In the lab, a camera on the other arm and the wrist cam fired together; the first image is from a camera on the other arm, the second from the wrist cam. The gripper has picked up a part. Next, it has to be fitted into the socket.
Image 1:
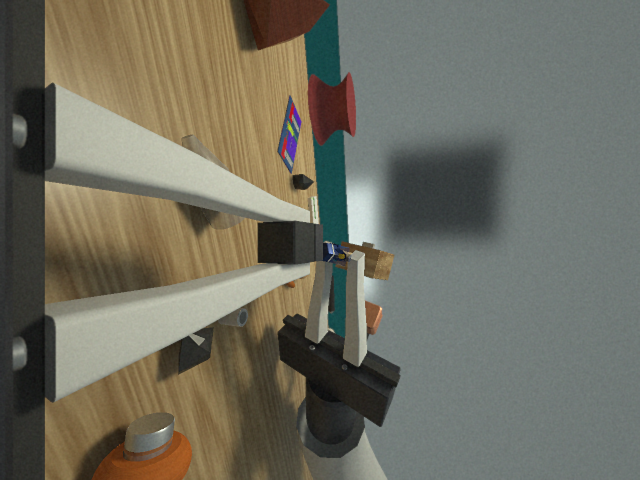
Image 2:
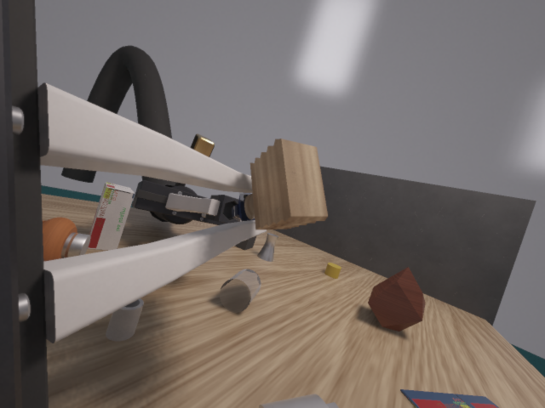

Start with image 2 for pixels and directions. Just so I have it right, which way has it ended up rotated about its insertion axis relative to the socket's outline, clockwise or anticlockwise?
Anticlockwise
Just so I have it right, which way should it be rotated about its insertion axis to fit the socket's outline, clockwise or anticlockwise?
Clockwise
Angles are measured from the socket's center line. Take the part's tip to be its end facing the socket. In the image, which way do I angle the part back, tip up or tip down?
Tip up
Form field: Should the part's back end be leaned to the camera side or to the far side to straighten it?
The back end should be leaned 8° to the far side.
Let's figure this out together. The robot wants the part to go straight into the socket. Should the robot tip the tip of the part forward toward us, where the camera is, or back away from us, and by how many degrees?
Forward toward us, 8 degrees.
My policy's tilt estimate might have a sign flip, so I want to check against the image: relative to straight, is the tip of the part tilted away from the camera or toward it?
The tip is tilted away from the camera.
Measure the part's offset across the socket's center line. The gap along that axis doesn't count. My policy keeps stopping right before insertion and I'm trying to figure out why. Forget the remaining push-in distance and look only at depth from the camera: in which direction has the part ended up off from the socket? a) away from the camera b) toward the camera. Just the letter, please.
b
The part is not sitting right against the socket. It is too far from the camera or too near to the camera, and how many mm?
Too near to the camera, by 5.6 mm.
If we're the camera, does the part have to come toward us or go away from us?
away from us
